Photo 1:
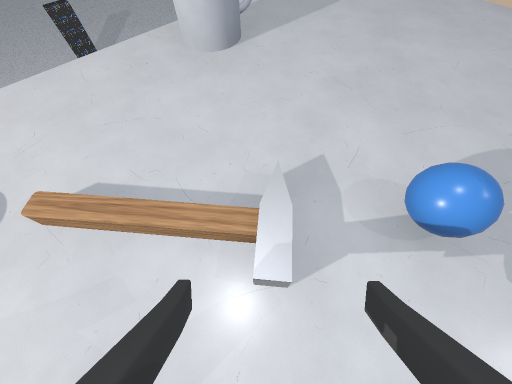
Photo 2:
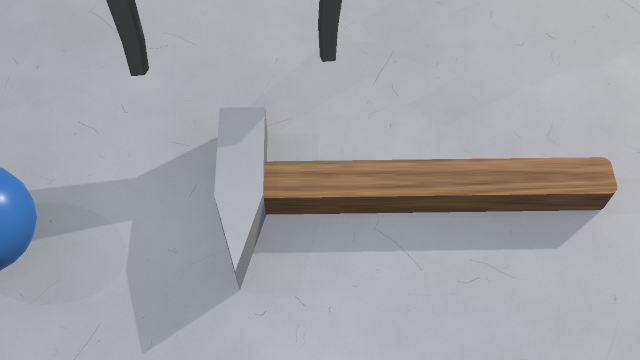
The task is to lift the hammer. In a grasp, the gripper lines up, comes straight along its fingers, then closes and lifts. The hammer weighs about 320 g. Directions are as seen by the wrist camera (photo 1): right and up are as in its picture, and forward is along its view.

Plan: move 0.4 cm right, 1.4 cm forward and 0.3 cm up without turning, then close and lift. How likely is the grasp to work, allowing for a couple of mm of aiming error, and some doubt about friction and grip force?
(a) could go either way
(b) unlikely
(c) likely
b

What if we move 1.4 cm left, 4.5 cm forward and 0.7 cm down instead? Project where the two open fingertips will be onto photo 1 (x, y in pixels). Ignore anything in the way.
[189, 275] and [313, 276]

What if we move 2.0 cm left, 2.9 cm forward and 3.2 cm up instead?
[172, 221] and [310, 222]
